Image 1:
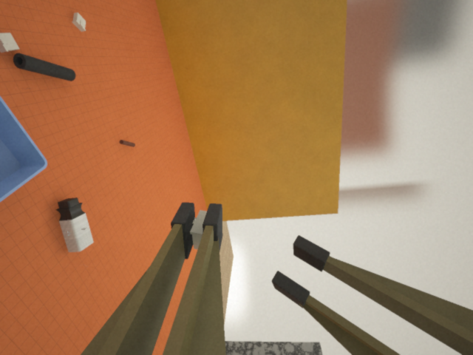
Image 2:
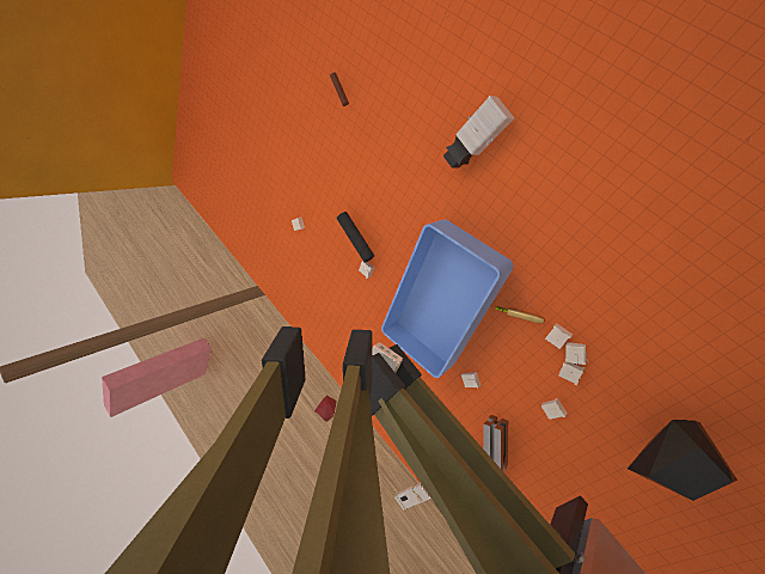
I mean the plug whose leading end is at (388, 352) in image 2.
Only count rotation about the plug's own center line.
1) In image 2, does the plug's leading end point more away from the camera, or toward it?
Toward

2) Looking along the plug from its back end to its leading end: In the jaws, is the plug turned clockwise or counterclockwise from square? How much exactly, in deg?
Clockwise, 8°

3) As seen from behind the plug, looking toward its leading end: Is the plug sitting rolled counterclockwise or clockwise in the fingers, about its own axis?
Clockwise
